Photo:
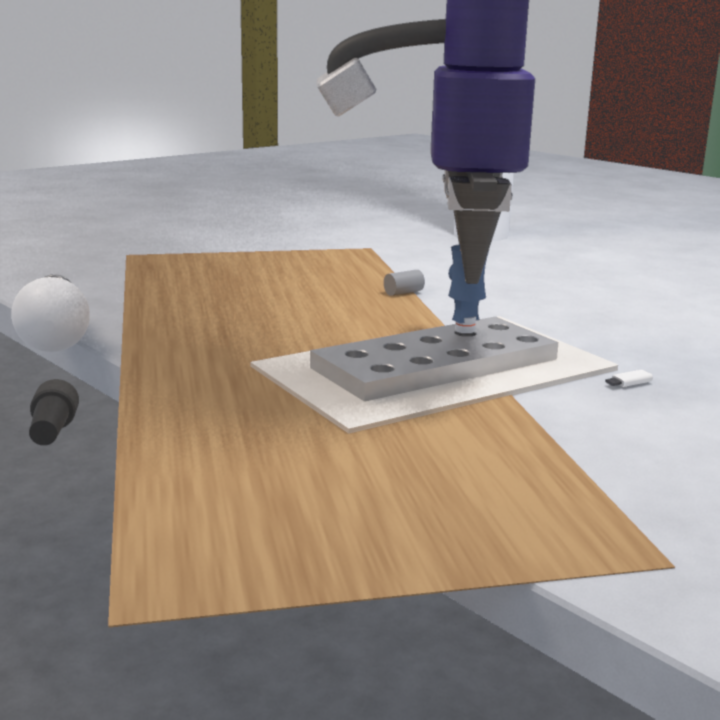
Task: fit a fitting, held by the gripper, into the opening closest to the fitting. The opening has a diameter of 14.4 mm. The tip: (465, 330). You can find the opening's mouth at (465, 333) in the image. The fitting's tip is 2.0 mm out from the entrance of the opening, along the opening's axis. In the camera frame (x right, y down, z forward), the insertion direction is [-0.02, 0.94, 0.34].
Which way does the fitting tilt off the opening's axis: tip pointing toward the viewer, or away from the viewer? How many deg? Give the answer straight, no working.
0°
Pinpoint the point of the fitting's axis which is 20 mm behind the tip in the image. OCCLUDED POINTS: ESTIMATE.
(466, 301)
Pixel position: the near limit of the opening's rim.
(465, 336)
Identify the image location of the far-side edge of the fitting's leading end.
(465, 327)
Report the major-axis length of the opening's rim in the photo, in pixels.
22 px
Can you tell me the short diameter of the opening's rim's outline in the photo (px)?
7 px
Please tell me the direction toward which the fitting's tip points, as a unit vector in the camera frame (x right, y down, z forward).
[-0.02, 0.94, 0.34]
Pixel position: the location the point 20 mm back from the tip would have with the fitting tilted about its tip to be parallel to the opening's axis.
(466, 301)
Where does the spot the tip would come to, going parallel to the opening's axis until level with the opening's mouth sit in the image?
(464, 333)
